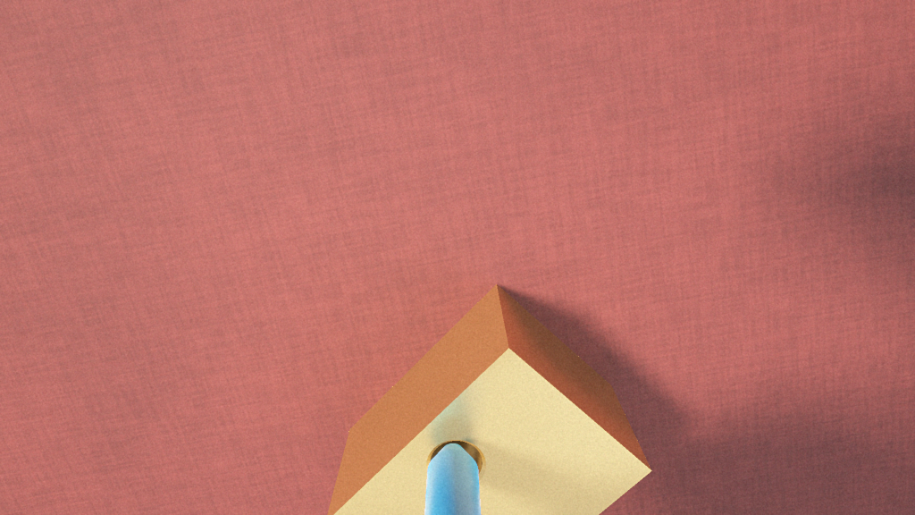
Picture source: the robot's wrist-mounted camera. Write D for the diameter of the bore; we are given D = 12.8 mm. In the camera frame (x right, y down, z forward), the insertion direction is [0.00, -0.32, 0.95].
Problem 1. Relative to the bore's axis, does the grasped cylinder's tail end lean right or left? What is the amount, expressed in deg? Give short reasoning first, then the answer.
Tip at (452, 453)
10 mm back along its center line: (452, 480)
If it were straight, that would be at (453, 480)
The difference has a component of 0.1 px left
At about 4.44 px/mm, that's 0.1 / 4.44 = 0.0 mm
Its tail end leans asin(0.0 / 10) = 0° that way
So: 0°
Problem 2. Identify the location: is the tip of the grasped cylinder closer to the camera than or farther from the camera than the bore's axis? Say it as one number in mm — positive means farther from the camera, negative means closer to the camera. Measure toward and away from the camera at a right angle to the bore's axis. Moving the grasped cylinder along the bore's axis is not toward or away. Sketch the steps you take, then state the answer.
Tip at (452, 453), bore at (456, 465)
Gap along the axis ≈ 0.2 mm
Pushed straight in, it lands at (452, 452)
Its miss has a component of 12.6 px closer to the camera
Scale that way ≈ 3.52 px/mm
Offset = 12.6 / 3.52 = 3.6 mm
So: -3.6
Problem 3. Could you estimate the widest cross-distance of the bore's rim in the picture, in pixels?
52 px
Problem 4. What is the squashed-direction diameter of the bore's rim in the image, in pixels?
44 px
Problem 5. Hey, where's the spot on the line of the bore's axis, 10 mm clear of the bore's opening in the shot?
(456, 492)
